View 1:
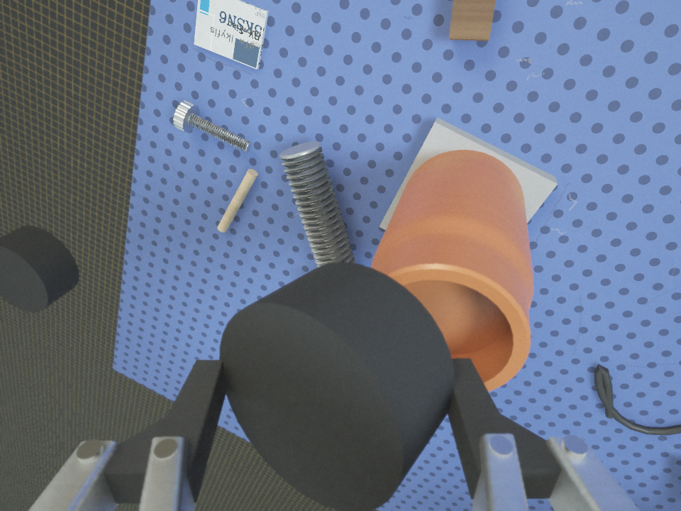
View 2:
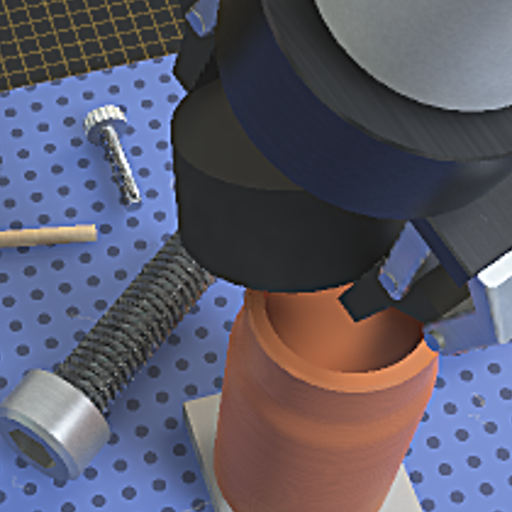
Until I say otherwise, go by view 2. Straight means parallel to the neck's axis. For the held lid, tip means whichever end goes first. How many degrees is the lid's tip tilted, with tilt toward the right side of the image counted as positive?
10°
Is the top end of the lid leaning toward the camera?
No
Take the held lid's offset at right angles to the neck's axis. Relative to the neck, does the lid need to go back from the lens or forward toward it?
Forward toward the lens, 11 mm.
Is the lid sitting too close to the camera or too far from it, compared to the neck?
Too far
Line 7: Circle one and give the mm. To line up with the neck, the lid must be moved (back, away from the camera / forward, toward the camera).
Forward, toward the camera, 11 mm
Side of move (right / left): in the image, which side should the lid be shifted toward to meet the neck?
Right
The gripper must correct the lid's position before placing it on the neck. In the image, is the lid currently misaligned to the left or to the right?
To the left
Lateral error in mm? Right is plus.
-16 mm
